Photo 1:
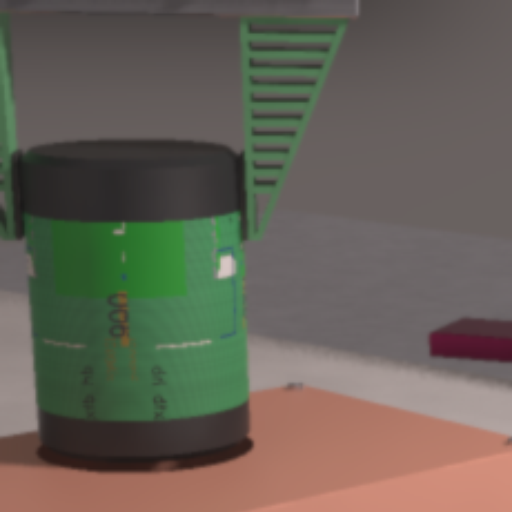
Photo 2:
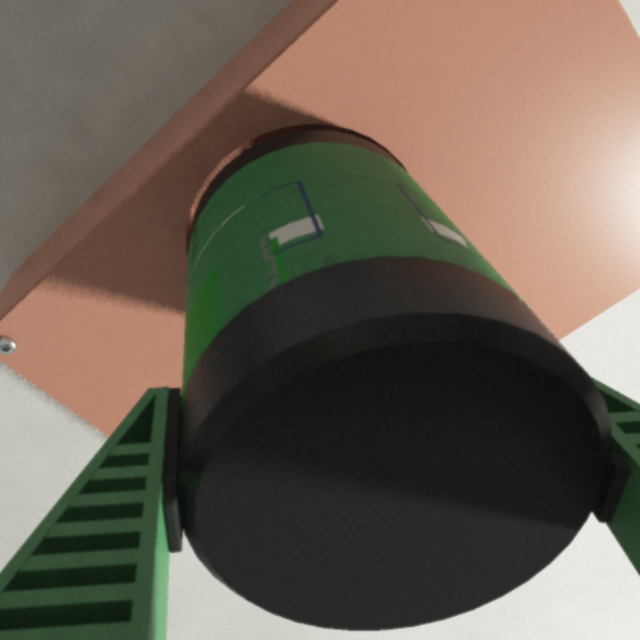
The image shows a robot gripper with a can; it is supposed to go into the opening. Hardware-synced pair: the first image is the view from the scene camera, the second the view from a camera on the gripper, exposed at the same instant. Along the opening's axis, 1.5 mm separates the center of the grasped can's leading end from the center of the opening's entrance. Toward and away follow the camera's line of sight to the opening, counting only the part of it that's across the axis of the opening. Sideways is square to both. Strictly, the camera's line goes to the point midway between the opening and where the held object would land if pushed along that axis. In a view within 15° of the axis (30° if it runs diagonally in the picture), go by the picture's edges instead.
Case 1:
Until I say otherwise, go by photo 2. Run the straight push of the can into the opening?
Yes. It's lined up and straight, so slide it straight in.
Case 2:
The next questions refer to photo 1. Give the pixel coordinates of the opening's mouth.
[146, 447]
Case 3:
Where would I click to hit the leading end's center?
[146, 440]
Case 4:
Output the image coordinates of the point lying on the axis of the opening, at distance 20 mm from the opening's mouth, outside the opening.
[142, 366]
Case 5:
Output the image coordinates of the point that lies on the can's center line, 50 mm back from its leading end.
[135, 235]
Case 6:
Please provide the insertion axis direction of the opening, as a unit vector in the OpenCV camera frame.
[-0.02, 0.96, 0.27]
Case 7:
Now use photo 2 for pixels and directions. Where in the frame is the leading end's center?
[305, 243]
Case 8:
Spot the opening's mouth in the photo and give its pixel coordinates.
[304, 242]
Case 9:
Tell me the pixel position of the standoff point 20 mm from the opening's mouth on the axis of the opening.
[320, 288]
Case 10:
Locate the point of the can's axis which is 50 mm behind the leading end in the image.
[358, 393]
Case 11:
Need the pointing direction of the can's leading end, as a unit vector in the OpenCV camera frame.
[-0.04, -0.48, 0.88]
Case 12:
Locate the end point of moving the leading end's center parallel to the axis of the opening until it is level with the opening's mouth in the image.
[304, 240]
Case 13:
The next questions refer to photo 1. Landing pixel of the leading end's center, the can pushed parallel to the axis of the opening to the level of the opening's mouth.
[146, 446]
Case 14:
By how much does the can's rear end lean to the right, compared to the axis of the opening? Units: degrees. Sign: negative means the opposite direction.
-0.2
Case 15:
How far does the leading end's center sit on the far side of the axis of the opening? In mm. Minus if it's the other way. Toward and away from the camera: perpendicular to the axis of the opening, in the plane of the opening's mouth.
0.5
